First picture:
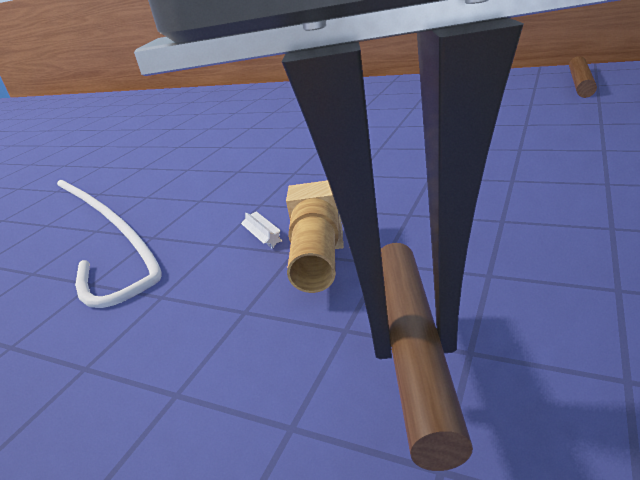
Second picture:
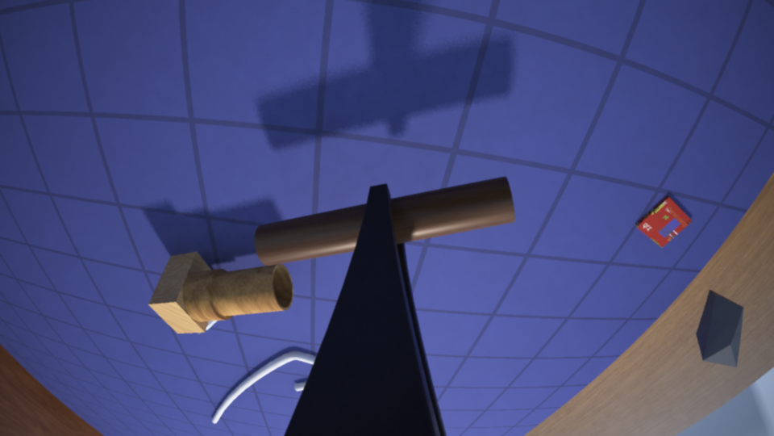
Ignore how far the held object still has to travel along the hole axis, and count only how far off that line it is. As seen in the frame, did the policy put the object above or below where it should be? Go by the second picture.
Above

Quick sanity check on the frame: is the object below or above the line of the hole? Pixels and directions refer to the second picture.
Above

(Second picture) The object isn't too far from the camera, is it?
No, it isn't.
